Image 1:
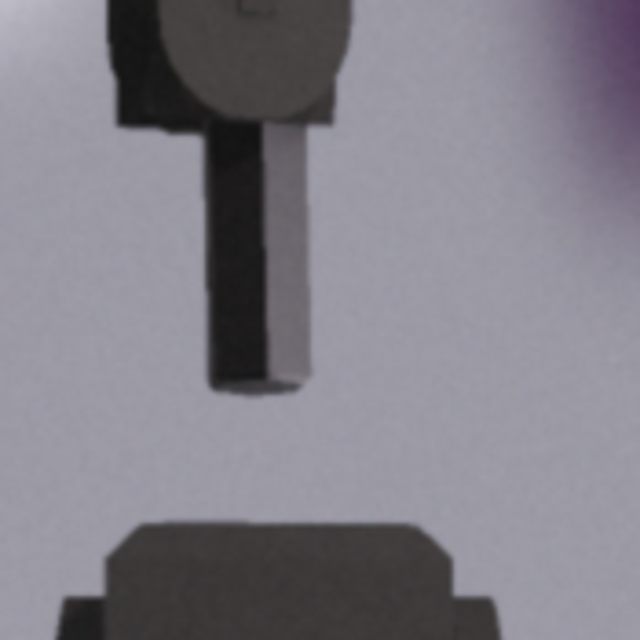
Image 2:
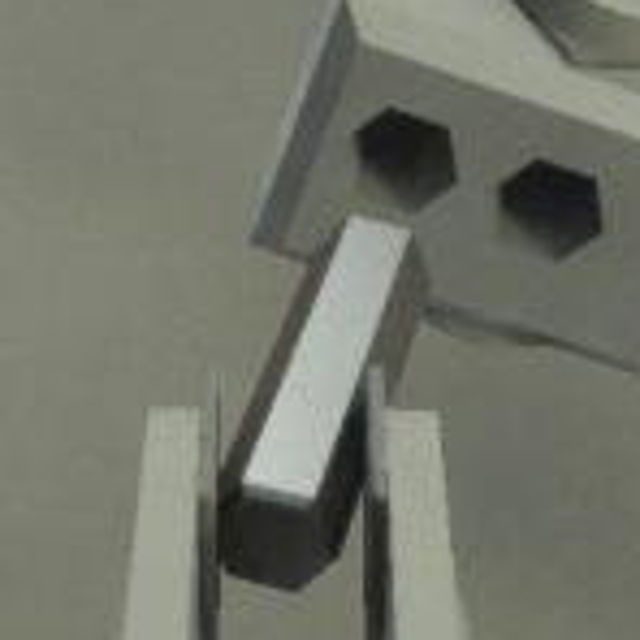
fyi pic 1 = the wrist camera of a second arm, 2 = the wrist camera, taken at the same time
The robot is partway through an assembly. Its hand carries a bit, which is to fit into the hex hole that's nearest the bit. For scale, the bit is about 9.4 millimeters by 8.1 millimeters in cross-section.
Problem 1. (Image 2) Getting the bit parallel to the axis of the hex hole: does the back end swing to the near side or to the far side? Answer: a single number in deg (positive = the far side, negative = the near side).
0

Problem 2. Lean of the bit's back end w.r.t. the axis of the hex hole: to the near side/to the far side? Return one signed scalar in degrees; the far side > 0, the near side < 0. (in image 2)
0

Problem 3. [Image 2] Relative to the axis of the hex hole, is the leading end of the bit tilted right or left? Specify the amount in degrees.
7° right

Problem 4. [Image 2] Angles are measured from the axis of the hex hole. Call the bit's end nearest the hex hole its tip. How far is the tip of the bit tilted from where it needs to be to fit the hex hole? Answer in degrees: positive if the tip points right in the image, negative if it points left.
+7°

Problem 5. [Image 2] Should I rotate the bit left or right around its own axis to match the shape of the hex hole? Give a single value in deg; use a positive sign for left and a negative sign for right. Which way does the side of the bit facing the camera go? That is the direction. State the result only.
-10

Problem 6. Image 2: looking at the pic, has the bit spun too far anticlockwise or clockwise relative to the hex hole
anticlockwise

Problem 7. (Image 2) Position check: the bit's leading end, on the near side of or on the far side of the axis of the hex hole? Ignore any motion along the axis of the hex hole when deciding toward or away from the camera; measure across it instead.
Far side

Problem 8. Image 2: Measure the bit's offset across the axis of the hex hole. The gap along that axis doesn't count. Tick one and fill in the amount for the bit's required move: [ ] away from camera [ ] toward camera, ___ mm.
Toward camera, 2.6 mm

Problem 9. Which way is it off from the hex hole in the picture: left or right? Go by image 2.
Left

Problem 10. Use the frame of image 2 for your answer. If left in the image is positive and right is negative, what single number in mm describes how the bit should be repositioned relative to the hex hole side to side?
-0.9 mm
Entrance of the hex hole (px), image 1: (291, 522)
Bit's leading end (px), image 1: (259, 388)
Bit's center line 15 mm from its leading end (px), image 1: (255, 212)
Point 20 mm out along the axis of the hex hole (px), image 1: (292, 282)
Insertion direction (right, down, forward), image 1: [0.00, 1.00, 0.07]
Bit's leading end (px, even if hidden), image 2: (373, 264)
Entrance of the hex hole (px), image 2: (399, 162)
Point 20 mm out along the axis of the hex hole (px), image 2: (381, 299)
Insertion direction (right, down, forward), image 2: [0.09, -0.61, 0.79]
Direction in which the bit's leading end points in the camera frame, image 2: [0.21, -0.59, 0.78]
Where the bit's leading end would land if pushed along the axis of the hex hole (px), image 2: (384, 189)
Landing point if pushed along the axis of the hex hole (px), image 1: (259, 522)

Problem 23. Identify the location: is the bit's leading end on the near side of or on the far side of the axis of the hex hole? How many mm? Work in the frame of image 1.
0.3 mm to the far side

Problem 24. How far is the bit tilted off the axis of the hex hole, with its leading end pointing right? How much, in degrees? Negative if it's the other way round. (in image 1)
1
